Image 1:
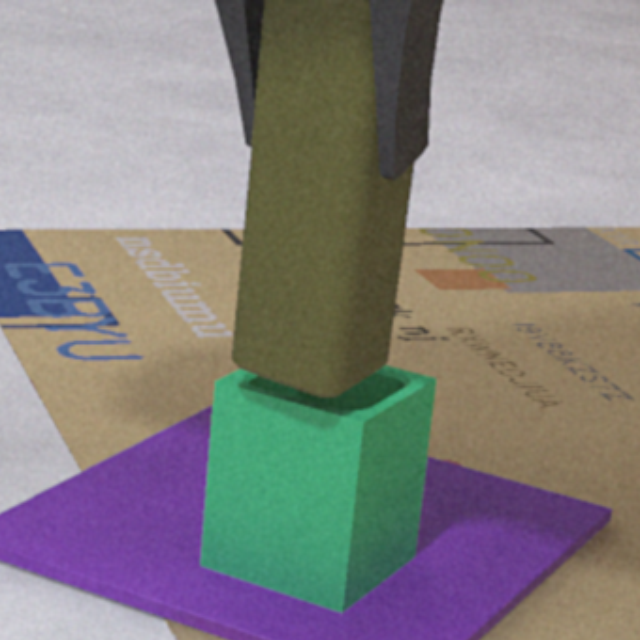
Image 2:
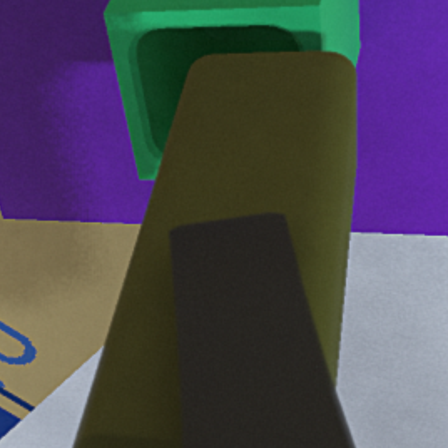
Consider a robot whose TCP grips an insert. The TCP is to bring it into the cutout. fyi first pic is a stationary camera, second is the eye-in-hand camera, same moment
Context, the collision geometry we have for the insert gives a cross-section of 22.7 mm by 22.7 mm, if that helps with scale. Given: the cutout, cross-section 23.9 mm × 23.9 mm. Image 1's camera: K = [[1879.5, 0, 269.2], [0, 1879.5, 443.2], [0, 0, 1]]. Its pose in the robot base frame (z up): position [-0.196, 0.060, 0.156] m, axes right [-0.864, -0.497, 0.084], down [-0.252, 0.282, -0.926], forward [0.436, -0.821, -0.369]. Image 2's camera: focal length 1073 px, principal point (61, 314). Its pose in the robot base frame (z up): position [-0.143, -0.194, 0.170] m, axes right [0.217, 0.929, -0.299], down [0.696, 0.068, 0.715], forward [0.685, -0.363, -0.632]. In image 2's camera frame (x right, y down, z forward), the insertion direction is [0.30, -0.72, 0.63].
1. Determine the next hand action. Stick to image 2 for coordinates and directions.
Swing the insert's tail end 3° left and 4° farther from the camera, pivoting on its tip. Shift the insert 8.1 mm left and 3.5 mm farther from the camera. Then guide it straight in.
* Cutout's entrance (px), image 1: (327, 379)
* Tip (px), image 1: (309, 365)
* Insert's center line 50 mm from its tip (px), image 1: (340, 93)
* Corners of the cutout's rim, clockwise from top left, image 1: (239, 380), (302, 348), (414, 378), (355, 412)
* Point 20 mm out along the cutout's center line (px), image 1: (338, 275)
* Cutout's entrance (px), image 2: (220, 101)
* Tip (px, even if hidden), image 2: (273, 120)
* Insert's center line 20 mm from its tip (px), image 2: (257, 206)
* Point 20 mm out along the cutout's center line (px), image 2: (189, 188)
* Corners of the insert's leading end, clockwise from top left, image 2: (195, 58), (348, 53), (348, 179), (208, 178)
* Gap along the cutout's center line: 5.2 mm
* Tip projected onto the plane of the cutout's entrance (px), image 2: (280, 98)
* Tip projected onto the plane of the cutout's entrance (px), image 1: (307, 392)
